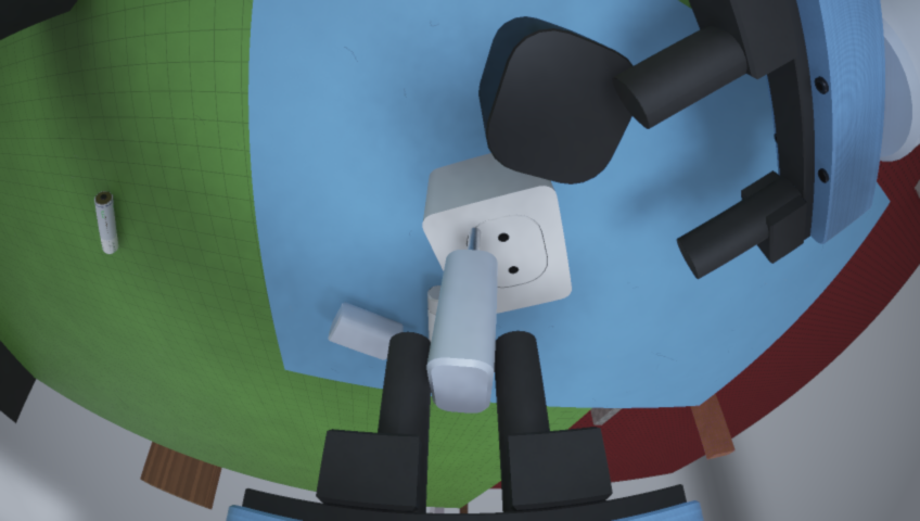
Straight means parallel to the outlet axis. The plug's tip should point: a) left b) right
a

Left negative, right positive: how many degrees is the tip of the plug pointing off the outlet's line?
6°

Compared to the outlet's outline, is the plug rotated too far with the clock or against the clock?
with

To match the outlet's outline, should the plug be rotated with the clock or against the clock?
against

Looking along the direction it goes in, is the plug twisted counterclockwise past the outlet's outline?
No.

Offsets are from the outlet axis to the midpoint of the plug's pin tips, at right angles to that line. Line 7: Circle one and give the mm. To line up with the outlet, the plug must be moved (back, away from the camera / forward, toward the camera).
Back, away from the camera, 11 mm

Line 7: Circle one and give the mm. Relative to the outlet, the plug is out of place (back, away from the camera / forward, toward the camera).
Forward, toward the camera, 11 mm

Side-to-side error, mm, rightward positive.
-13 mm
